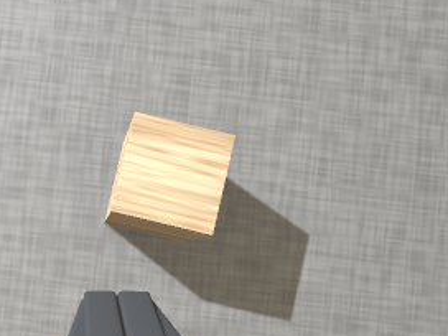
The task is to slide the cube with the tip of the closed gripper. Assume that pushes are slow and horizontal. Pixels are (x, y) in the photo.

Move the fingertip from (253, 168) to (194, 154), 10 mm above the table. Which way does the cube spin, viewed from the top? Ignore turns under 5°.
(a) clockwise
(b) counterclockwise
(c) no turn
b
